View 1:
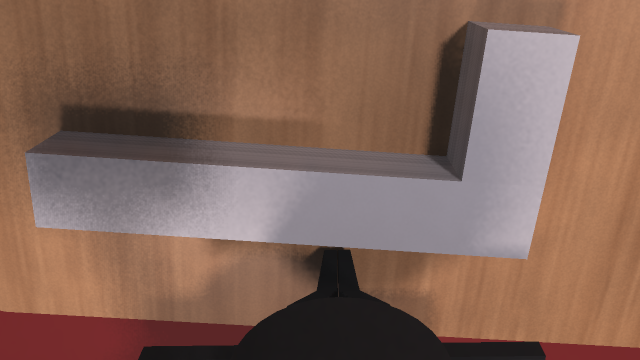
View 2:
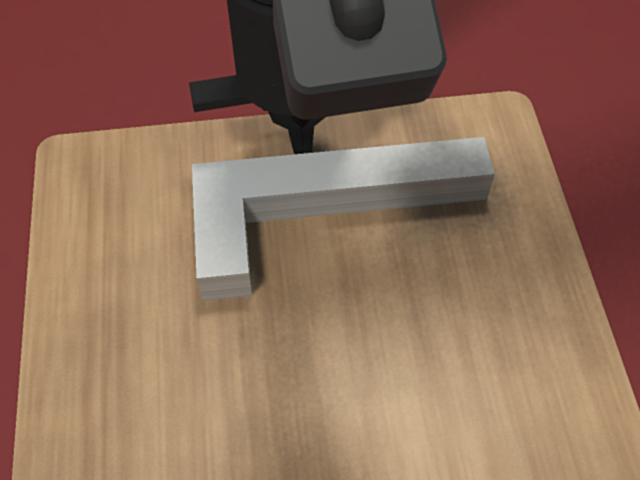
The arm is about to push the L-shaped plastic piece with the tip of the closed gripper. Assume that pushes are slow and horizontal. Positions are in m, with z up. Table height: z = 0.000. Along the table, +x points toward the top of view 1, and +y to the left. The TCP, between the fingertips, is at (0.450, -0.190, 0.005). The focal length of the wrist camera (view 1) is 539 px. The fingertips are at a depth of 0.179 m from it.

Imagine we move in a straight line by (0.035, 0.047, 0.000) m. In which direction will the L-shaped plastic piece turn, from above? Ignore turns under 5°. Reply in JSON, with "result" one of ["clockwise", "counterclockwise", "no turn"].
{"result": "clockwise"}
